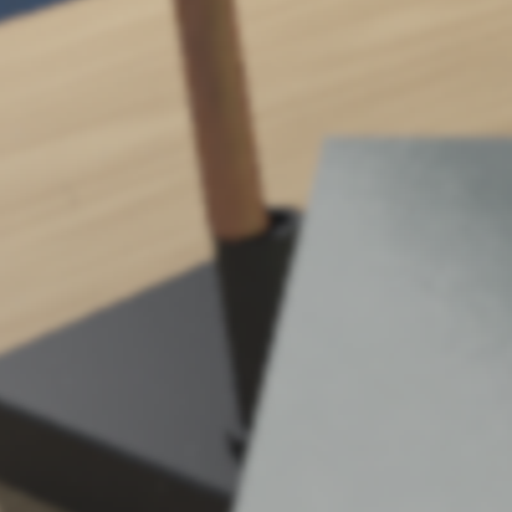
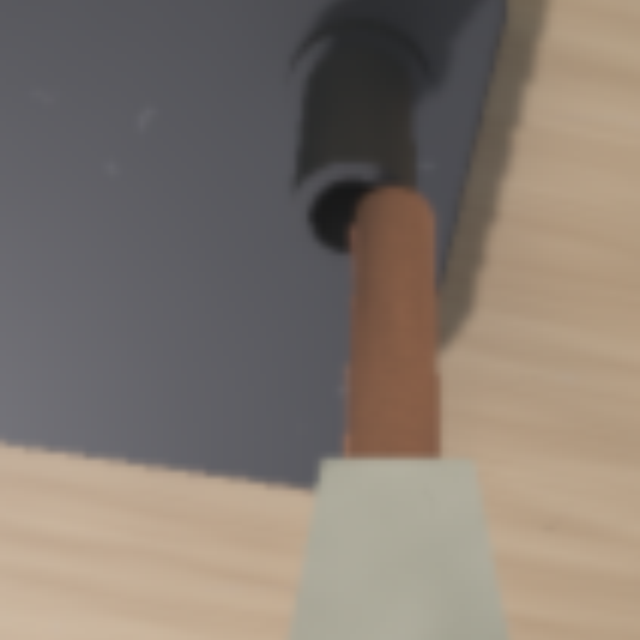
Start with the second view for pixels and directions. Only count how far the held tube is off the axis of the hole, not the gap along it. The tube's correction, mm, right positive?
-4.3 mm

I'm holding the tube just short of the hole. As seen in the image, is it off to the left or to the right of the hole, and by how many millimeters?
To the right, 4.3 mm
